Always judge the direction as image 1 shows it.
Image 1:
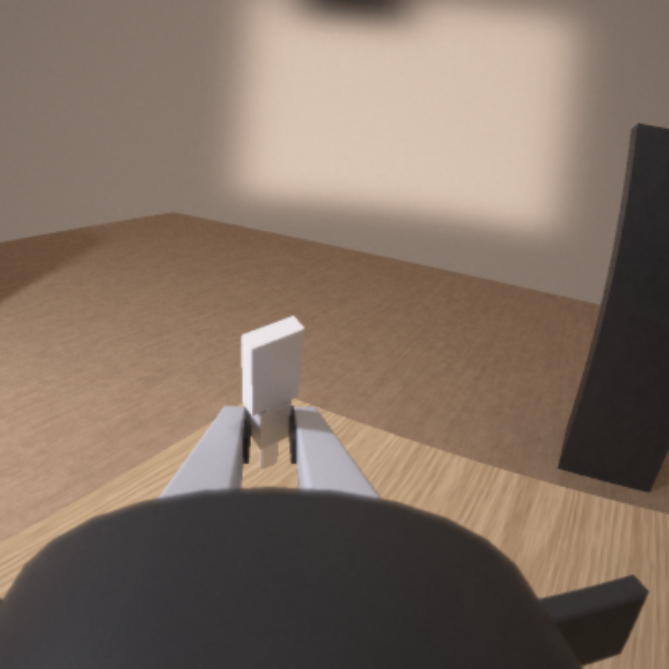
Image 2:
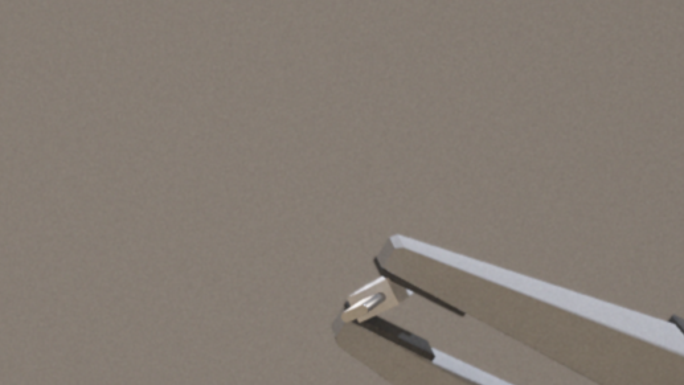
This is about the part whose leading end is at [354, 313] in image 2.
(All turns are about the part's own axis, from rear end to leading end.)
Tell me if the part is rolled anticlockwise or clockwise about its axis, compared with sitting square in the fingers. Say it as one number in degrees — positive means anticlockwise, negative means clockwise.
30
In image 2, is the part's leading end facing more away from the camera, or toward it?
Toward
